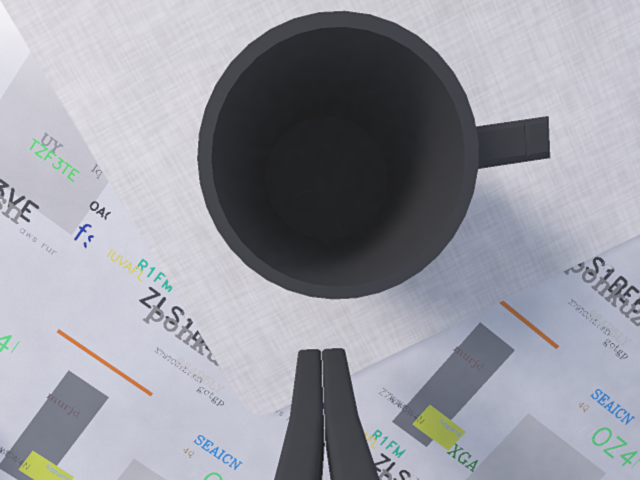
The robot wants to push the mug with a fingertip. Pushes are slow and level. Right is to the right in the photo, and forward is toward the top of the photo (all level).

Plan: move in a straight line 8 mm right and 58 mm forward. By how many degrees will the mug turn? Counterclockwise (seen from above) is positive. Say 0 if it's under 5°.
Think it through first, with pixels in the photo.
The push goes from [322, 366] to [342, 227].
In the photo, it goes mostly up.
The center of mass is at [345, 173].
The push's line passes through the center of mass.
Pushing up, through the center of mass, slides it with almost no turn.
Answer: 0

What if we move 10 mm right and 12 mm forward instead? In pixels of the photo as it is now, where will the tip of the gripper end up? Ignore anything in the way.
[346, 338]
